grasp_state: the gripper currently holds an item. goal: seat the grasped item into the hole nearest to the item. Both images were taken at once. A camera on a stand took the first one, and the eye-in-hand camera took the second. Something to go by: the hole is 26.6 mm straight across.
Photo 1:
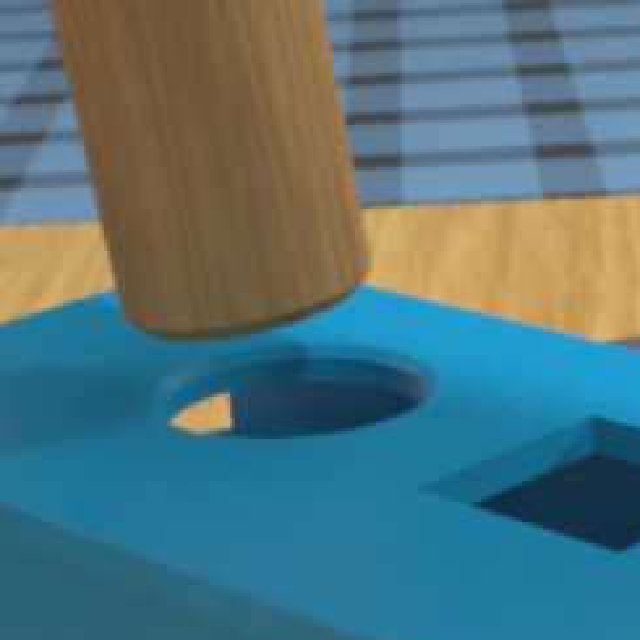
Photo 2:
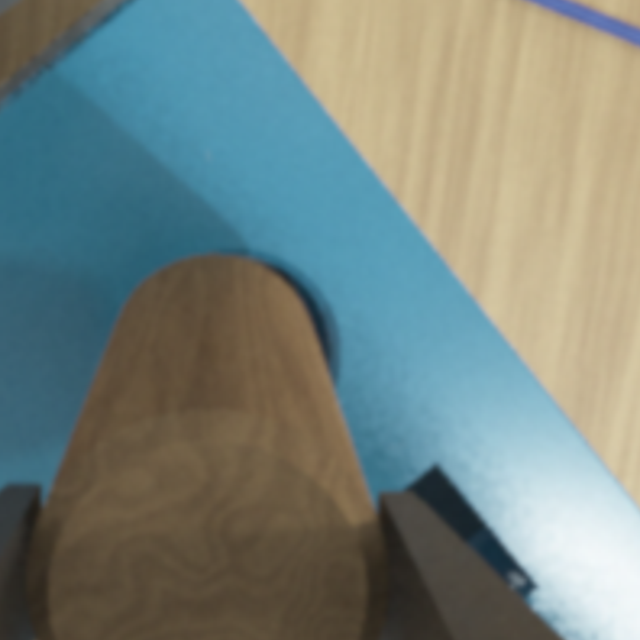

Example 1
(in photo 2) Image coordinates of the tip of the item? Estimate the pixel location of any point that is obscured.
(213, 353)

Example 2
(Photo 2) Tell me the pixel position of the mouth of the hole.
(233, 357)

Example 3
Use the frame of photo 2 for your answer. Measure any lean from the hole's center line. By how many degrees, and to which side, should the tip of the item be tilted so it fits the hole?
7° to the left

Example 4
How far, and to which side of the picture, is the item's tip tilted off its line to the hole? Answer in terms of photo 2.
7° to the right

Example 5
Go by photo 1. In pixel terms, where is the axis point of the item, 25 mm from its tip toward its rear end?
(197, 56)

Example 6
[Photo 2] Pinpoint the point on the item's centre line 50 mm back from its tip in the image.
(210, 464)

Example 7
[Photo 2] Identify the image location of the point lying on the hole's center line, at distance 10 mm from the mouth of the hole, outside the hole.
(243, 376)

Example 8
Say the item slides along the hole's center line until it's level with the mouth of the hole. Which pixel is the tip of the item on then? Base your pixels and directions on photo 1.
(256, 383)

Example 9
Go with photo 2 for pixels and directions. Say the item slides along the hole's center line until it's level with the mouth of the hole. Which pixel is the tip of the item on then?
(206, 338)

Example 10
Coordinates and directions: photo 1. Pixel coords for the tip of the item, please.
(250, 304)

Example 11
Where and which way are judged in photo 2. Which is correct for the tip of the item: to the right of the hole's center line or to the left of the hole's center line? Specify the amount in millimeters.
Left, 3.5 mm

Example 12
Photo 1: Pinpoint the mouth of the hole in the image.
(293, 388)

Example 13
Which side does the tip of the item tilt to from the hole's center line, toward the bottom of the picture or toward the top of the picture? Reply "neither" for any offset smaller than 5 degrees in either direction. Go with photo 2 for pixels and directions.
neither

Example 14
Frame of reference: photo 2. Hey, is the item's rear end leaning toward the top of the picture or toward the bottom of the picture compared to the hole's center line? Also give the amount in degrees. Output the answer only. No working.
Up, 2 degrees

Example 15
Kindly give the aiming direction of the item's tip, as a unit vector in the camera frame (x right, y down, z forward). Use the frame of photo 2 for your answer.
[-0.01, -0.14, 0.99]

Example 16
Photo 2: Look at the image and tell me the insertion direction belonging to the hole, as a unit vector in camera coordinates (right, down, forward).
[-0.14, -0.17, 0.98]

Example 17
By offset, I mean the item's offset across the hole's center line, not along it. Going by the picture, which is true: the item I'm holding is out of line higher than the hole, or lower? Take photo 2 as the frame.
higher

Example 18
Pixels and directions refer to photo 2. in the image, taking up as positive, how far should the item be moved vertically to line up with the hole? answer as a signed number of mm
-2.6 mm

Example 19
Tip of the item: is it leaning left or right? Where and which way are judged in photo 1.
Right.

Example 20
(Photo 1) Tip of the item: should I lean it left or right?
Left.
